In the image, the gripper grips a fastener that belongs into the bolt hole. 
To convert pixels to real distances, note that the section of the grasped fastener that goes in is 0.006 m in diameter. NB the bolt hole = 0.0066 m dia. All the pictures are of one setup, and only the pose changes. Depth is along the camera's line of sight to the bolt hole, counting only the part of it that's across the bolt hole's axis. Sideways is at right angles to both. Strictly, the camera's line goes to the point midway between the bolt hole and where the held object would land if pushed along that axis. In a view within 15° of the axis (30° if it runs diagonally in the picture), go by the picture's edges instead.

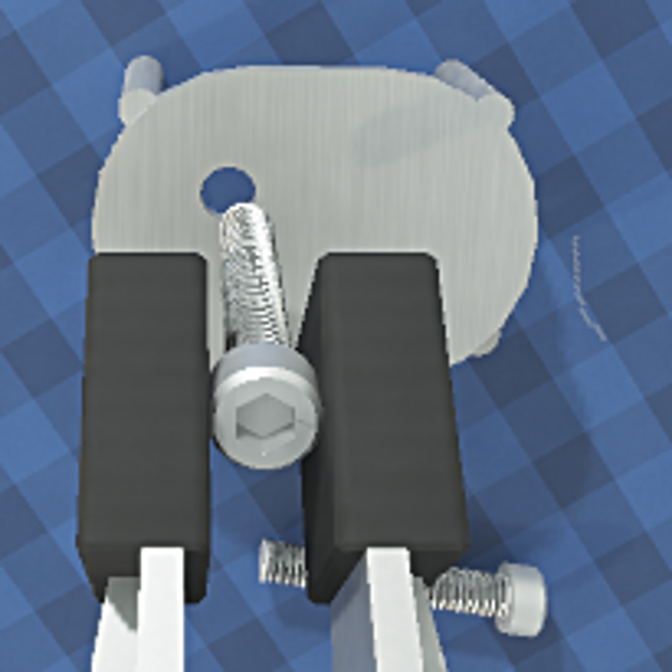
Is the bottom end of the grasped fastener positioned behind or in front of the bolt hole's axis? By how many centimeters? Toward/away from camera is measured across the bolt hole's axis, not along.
Behind, 0.13 cm
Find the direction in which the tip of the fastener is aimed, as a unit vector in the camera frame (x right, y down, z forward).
[0.02, -0.26, 0.97]

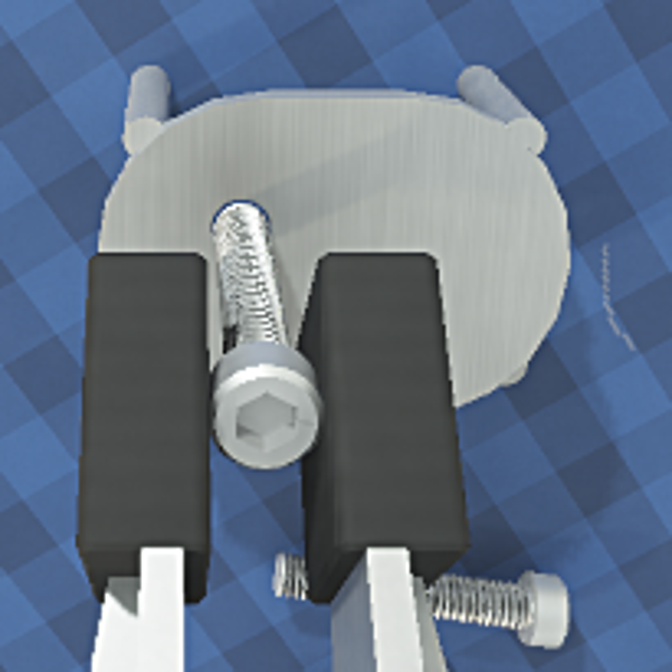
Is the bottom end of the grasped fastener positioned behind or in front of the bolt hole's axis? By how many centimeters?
0.00 cm
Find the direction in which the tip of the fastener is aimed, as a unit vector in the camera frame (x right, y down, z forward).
[0.00, -0.26, 0.97]

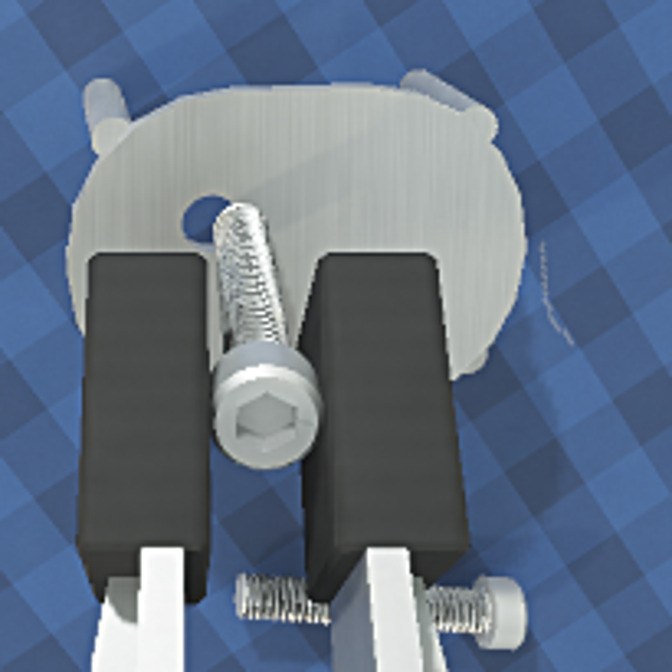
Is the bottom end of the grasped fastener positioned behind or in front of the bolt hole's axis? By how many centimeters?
Behind, 0.14 cm
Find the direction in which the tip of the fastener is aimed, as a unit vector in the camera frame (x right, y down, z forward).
[0.00, -0.26, 0.97]

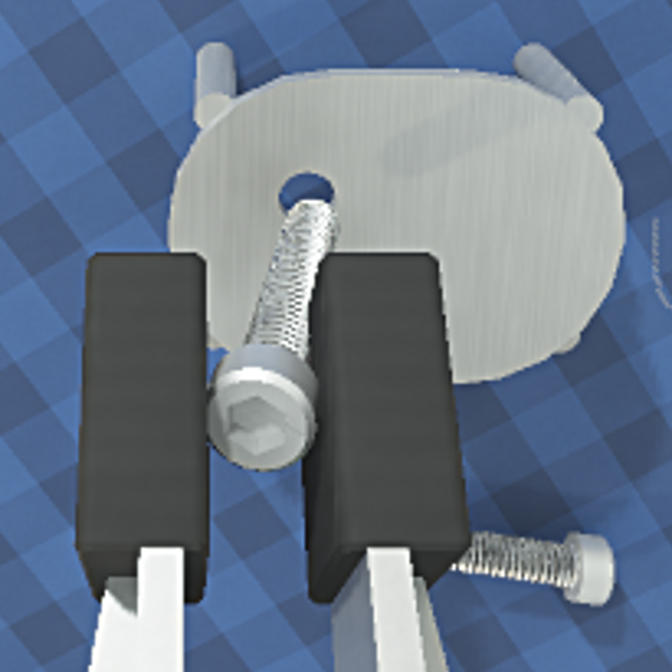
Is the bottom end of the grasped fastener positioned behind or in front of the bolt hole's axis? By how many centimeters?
0.00 cm
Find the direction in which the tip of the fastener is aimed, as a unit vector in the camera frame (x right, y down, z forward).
[0.22, -0.28, 0.94]

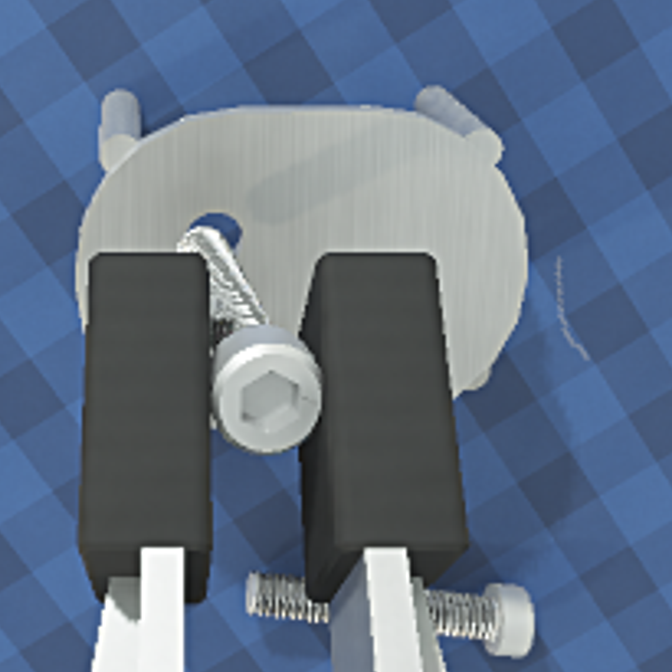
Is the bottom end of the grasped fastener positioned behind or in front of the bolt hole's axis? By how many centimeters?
In front, 0.07 cm
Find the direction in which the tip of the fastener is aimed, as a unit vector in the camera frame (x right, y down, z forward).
[-0.12, -0.15, 0.98]

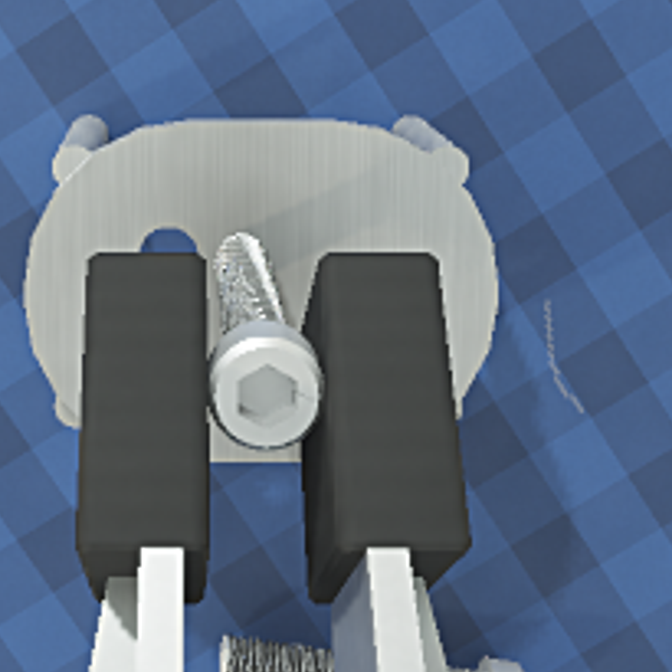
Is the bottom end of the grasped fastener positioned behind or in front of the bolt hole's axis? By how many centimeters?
Behind, 0.09 cm
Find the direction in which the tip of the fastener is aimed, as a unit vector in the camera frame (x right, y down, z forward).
[0.00, -0.11, 0.99]

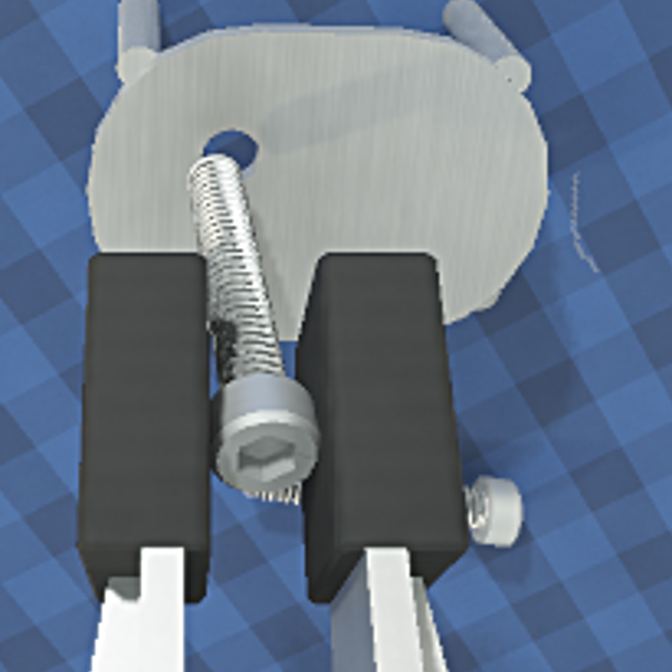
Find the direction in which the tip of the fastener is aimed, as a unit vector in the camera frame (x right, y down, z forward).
[-0.08, -0.49, 0.87]

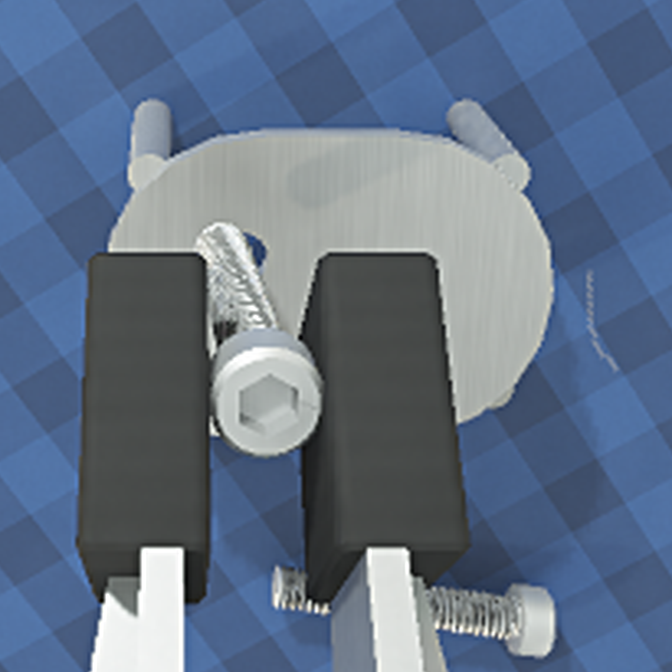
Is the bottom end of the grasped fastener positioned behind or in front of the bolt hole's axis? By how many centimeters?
In front, 0.42 cm
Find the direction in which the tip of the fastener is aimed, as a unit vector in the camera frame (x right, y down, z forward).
[-0.06, -0.16, 0.98]
